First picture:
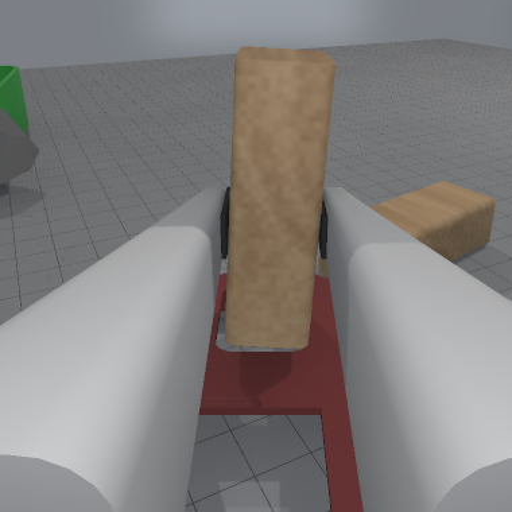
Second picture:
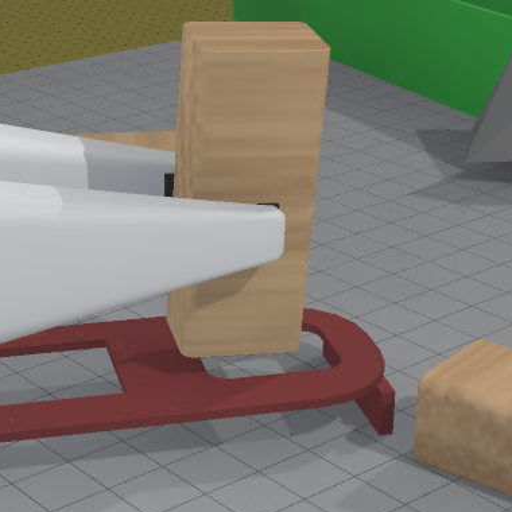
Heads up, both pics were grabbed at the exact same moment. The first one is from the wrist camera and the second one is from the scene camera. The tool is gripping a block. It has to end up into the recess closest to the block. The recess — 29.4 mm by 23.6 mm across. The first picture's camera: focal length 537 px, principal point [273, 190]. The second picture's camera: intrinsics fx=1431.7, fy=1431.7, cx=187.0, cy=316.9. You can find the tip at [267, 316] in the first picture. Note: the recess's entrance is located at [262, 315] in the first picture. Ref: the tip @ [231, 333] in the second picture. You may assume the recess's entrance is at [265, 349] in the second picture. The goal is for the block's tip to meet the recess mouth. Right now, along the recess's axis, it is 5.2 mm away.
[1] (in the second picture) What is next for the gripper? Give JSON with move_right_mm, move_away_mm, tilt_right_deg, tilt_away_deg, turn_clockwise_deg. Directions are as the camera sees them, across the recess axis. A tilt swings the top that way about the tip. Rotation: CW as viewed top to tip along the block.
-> {"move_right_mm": 7.3, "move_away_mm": 3.3, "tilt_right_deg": -4, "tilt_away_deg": 3, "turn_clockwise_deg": 0}
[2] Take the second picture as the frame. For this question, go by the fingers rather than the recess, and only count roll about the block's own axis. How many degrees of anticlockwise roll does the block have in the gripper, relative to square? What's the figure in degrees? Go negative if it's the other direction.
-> 0
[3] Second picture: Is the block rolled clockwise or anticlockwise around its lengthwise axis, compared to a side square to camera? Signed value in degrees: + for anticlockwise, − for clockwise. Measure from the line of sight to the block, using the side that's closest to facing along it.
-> +16
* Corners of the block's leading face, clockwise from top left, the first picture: [231, 289], [303, 292], [308, 350], [223, 345]
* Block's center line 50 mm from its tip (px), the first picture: [279, 122]
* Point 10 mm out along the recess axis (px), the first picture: [262, 283]
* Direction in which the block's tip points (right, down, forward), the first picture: [-0.06, 0.94, 0.34]
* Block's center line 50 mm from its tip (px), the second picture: [249, 109]
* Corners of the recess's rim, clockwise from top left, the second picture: [187, 333], [314, 321], [347, 366], [211, 380]
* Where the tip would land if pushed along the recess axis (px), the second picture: [231, 355]
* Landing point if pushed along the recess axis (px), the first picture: [267, 333]
